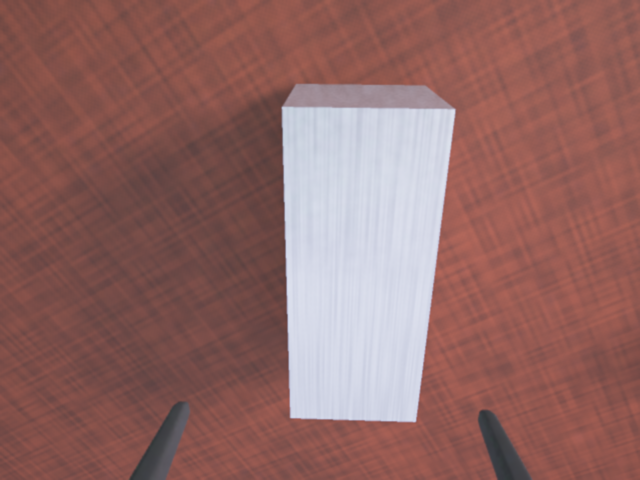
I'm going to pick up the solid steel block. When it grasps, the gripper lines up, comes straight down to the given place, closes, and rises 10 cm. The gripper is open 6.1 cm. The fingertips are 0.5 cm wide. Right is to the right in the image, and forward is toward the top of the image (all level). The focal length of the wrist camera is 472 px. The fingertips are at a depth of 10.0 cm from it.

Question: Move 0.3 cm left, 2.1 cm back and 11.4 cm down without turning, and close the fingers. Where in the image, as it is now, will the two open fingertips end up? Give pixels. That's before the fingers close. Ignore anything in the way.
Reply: [259, 252] and [395, 254]

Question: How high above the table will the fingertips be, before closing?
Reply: 1.7 cm

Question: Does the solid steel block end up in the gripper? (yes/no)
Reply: no

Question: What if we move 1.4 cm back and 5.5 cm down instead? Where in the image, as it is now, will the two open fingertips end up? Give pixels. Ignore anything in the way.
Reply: [241, 314] and [427, 318]
